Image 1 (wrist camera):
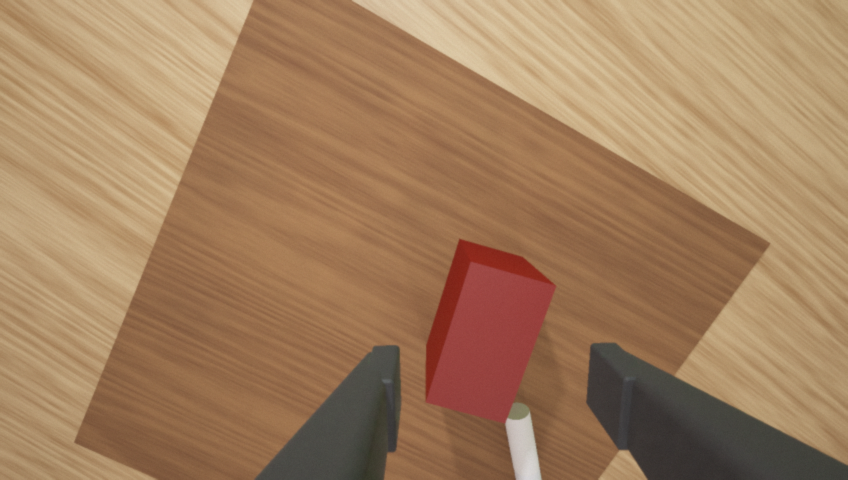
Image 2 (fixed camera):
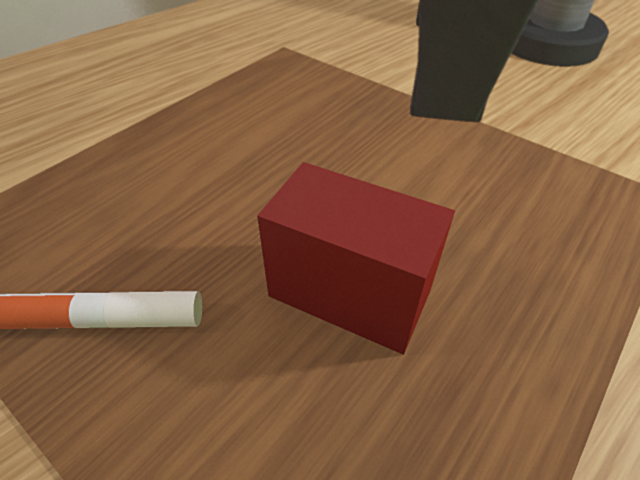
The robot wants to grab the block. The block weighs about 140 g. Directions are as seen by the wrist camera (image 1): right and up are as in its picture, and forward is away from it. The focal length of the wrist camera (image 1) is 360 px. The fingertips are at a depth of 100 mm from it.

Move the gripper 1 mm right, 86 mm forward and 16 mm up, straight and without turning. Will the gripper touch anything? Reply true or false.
true
